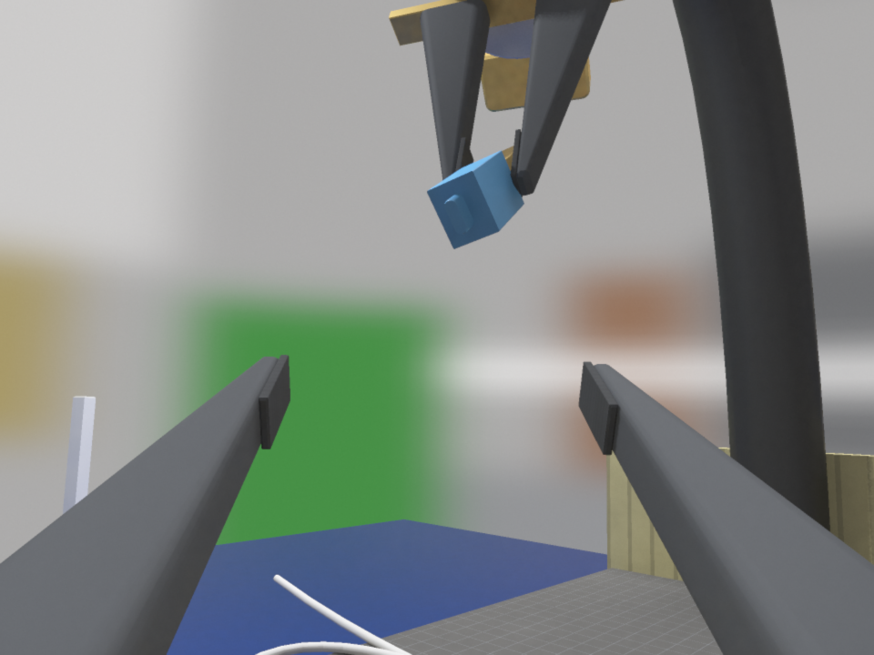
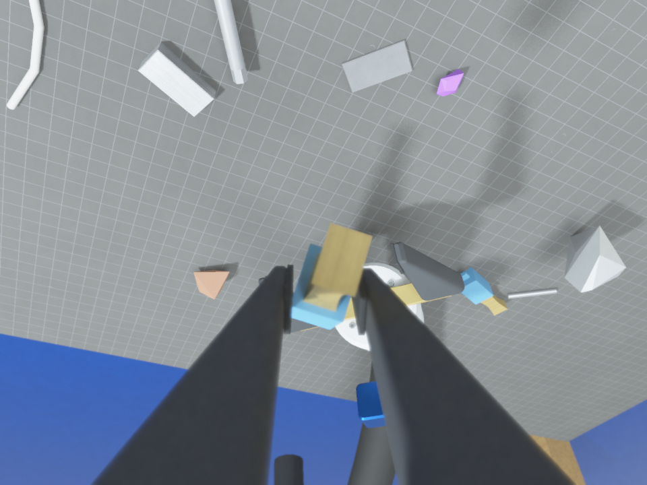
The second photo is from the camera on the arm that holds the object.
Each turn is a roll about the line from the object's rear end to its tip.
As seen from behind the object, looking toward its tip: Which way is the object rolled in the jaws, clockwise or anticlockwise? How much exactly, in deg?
Clockwise, 16 deg
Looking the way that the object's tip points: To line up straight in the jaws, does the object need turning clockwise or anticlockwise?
Anticlockwise
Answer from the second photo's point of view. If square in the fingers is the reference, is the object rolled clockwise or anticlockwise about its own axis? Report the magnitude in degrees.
Clockwise, 16 deg
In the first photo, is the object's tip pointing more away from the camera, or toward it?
Toward
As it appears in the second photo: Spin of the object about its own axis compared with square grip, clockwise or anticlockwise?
Clockwise
